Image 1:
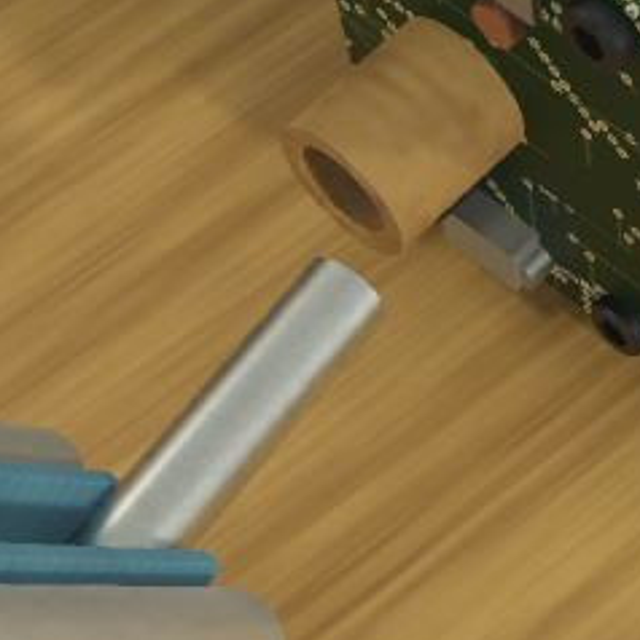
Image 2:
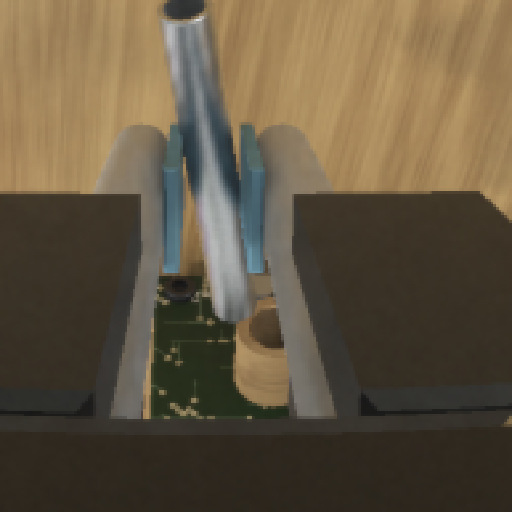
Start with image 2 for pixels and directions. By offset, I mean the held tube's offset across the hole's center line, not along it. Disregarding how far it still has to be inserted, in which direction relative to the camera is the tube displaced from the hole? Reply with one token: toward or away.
toward
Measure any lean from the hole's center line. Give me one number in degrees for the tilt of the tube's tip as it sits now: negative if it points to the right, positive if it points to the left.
-7°
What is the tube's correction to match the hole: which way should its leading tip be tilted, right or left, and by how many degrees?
Left, 7 degrees
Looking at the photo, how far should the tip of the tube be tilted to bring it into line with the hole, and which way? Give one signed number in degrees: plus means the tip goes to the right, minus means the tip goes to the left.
-7°
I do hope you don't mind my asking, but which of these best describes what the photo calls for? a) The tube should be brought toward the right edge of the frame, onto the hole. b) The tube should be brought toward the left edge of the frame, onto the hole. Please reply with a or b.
a
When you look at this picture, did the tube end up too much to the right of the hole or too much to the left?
left
